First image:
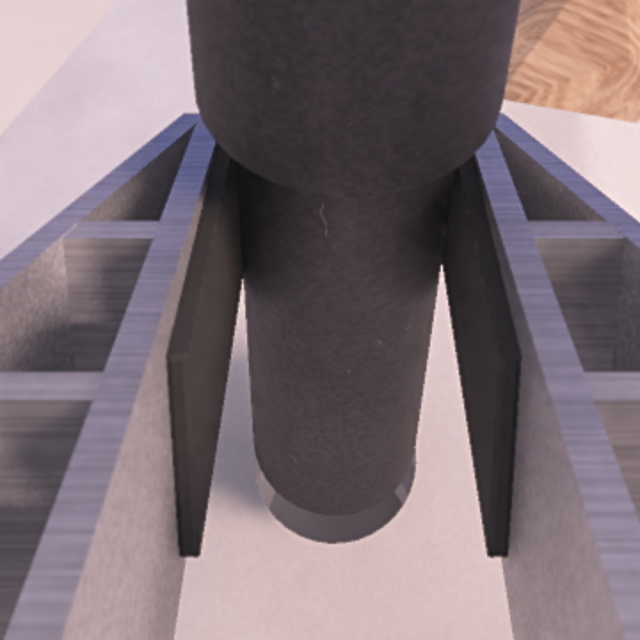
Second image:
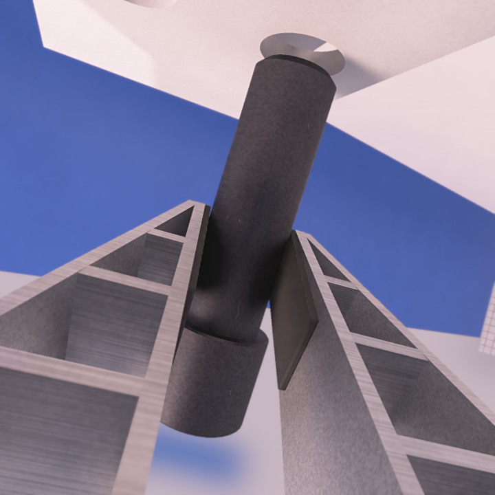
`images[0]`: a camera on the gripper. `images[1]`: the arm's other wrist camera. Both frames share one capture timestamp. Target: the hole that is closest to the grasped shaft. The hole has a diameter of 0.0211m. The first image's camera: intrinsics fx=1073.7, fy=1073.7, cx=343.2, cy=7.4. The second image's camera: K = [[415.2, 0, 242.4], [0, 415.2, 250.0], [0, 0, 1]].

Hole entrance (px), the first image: (335, 457)
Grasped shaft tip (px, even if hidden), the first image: (334, 441)
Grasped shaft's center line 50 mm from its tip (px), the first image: (344, 192)
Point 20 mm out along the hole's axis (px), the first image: (329, 388)
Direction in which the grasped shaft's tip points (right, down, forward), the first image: [-0.02, 0.75, 0.66]
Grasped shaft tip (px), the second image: (297, 71)
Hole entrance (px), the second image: (301, 57)
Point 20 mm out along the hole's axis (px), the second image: (281, 137)
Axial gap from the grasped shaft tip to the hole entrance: 3.2 mm
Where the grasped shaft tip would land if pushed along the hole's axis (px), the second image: (301, 58)
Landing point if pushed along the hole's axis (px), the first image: (335, 451)

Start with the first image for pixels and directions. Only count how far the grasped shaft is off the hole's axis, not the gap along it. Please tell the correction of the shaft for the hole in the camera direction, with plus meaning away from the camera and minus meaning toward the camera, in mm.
-0.9 mm

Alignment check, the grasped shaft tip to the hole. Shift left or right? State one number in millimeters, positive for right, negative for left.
-0.1

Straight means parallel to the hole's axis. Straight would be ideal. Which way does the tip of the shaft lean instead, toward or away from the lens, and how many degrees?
Toward the lens, 4°

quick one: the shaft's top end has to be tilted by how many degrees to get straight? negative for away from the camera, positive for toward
+4°
